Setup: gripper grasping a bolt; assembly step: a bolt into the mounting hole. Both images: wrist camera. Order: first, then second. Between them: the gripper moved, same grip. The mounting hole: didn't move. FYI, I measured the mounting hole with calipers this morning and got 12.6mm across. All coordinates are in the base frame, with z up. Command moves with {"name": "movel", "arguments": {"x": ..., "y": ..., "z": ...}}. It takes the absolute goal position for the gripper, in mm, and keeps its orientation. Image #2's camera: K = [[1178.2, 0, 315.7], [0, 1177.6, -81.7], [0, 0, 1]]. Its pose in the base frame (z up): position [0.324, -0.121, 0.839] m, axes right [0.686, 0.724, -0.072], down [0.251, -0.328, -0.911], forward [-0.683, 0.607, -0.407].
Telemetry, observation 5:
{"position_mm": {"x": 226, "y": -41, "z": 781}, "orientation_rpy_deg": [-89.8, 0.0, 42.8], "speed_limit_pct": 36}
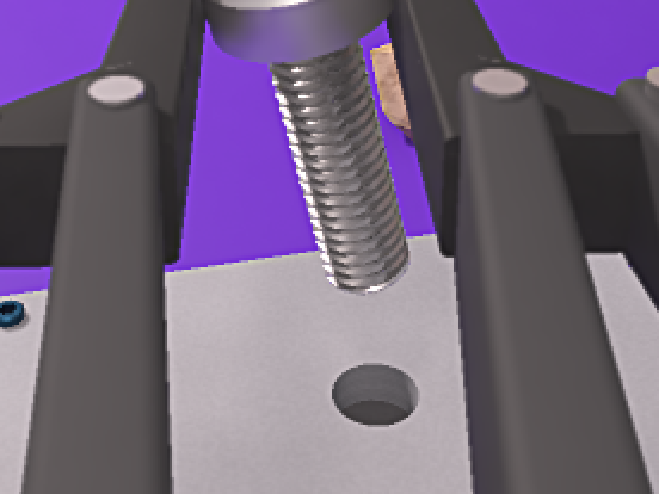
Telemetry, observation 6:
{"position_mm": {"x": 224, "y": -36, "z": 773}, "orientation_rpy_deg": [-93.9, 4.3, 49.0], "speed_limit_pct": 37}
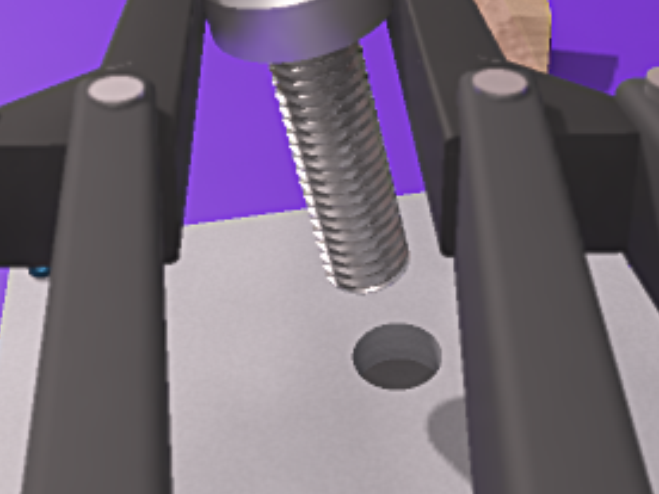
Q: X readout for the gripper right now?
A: 224
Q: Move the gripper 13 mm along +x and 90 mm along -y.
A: {"name": "movel", "arguments": {"x": 237, "y": -126, "z": 773}}
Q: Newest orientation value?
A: [-93.9, 4.3, 49.0]
